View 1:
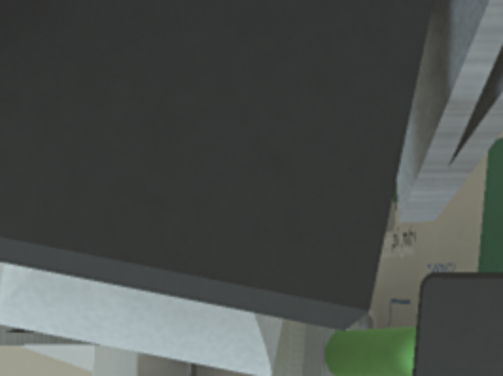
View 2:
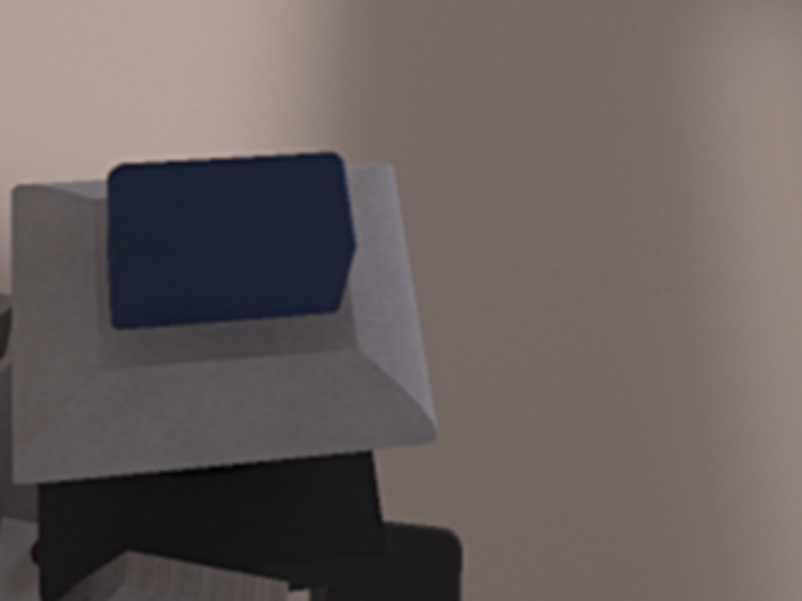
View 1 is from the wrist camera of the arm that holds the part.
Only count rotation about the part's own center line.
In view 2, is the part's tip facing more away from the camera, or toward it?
toward
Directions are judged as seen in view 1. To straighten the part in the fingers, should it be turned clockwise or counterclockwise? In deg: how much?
11° counterclockwise
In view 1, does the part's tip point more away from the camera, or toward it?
away
